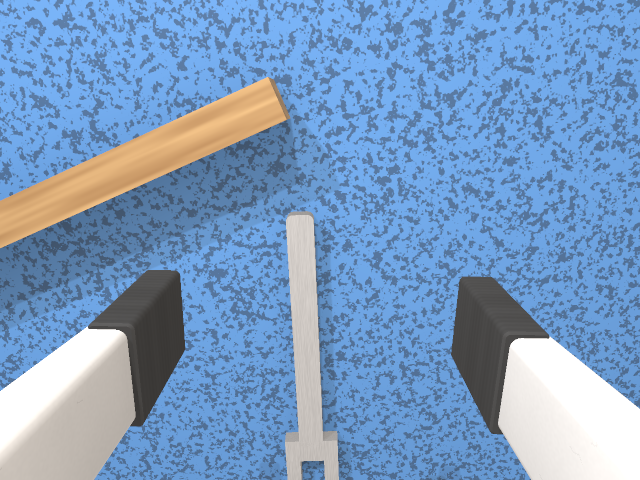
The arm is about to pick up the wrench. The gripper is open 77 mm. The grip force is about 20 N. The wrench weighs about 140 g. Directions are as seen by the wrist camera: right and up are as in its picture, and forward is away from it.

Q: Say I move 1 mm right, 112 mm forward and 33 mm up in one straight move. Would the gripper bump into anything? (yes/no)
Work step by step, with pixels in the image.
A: Path of the gripper's tip: (318, 314) to (320, 217)
Height above the table: 100 mm to -17 mm
After 100 mm, a finger hits the table at (417, 203).
Answer: yes

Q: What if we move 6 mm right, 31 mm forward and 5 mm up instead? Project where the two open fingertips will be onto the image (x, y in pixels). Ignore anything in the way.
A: (227, 282) and (446, 287)

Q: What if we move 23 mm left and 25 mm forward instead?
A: (137, 300) and (365, 305)

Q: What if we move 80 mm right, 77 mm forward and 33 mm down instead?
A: (410, 358) and (580, 362)
